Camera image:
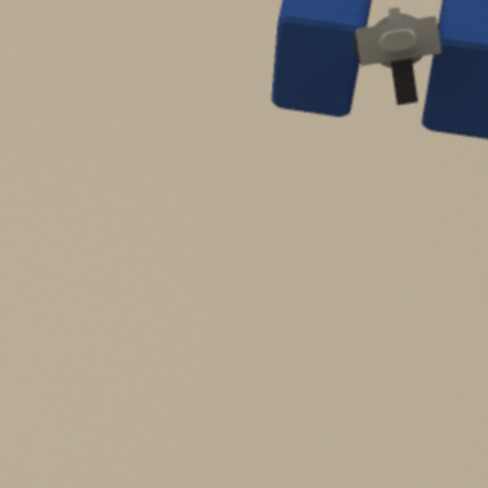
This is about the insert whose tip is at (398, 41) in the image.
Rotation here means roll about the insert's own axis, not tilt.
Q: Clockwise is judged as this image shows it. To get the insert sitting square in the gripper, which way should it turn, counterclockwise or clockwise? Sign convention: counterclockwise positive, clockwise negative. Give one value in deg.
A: -18
